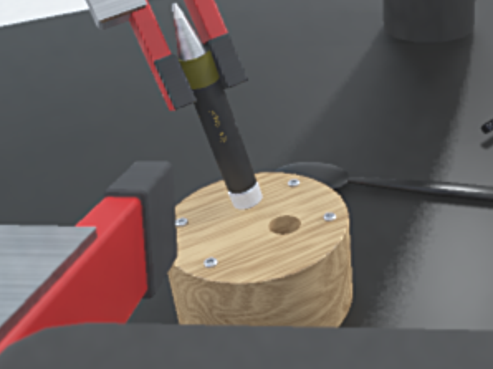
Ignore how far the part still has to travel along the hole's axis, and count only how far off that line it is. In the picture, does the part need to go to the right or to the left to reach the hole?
It needs to go to the right.
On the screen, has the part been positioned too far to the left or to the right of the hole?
It has been positioned too far to the left.
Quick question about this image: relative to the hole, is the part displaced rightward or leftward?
It's displaced leftward.
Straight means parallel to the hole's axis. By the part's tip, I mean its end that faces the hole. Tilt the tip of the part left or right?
Left
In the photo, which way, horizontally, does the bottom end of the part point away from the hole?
Right
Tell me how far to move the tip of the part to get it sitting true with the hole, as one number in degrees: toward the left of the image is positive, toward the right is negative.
11°
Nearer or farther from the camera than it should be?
farther
